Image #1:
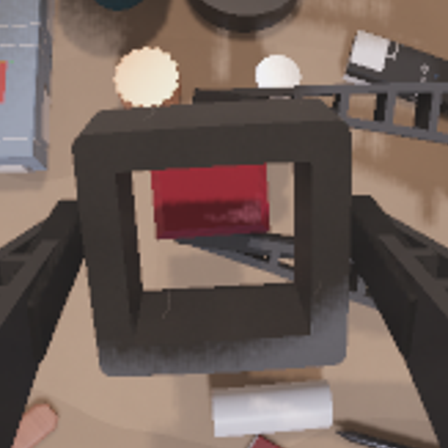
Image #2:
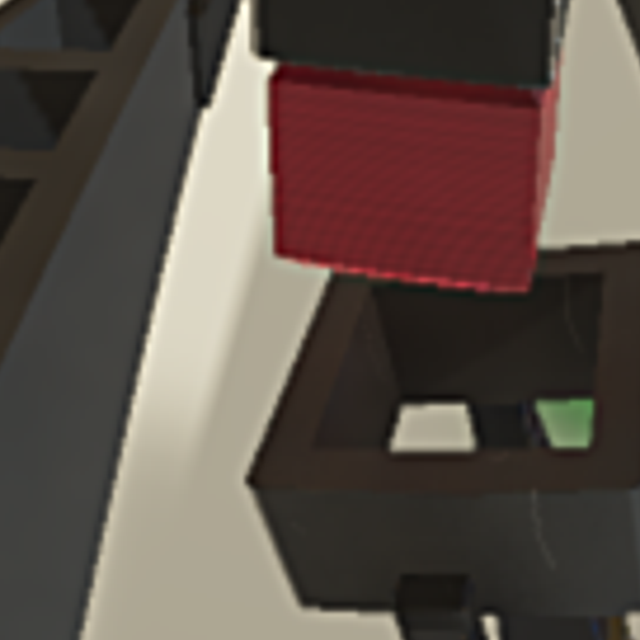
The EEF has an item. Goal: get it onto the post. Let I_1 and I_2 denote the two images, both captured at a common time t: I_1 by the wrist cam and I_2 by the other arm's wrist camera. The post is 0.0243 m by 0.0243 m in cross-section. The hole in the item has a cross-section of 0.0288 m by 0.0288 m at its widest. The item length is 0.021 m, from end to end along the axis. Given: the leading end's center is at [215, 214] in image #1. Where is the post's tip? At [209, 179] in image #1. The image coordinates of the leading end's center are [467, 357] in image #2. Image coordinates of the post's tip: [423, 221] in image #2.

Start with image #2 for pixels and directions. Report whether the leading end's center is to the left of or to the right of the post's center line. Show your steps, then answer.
Leading end at [467, 357], post at [423, 221]
Gap along the axis ≈ 17.8 mm
Pushed straight on, it lands at [473, 228]
Its miss has a component of 49.4 px right
Scale that way ≈ 9.8 px/mm
Offset = 49.4 / 9.8 = 5.0 mm
Answer: right
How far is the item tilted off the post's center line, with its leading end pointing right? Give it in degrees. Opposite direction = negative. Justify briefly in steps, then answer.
Leading end at [467, 357]
20 mm back along its center line: [495, 478]
If it were straight, that would be at [460, 479]
The difference has a component of 34.2 px right
At about 8.4 px/mm, that's 34.2 / 8.4 = 4.1 mm
Its back end leans asin(4.1 / 20) = 12° that way, so its leading end points left
Answer: -12
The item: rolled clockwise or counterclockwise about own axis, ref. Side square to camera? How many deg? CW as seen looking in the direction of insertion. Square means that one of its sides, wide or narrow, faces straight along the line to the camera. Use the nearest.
counterclockwise, 17°
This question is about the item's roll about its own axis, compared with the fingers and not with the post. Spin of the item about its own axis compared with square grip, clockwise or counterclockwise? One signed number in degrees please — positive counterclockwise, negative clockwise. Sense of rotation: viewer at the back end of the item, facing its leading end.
+2
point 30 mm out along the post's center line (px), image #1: [214, 192]
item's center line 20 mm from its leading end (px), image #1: [218, 255]
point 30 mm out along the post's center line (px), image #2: [419, 427]
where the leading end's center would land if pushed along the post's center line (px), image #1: [212, 203]
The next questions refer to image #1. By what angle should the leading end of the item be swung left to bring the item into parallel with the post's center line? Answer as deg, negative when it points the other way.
+1
